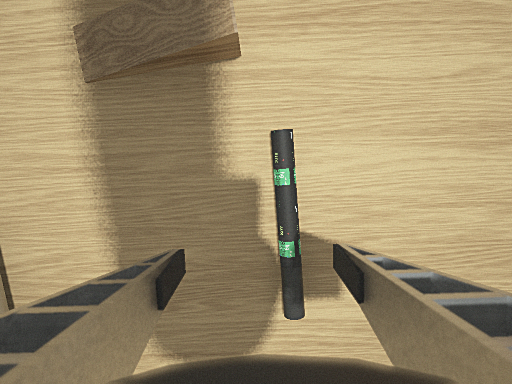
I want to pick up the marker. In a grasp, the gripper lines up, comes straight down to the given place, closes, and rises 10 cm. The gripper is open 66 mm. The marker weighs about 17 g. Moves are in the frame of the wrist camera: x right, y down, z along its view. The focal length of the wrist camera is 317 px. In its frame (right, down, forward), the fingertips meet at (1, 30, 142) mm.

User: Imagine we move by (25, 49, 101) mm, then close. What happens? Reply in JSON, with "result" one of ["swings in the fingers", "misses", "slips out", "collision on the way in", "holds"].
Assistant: {"result": "holds"}

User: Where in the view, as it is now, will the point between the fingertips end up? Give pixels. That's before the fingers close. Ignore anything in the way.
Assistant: (289, 294)

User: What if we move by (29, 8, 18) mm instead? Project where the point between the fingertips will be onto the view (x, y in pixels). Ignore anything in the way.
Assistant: (315, 266)

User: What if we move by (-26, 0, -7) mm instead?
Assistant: (198, 261)
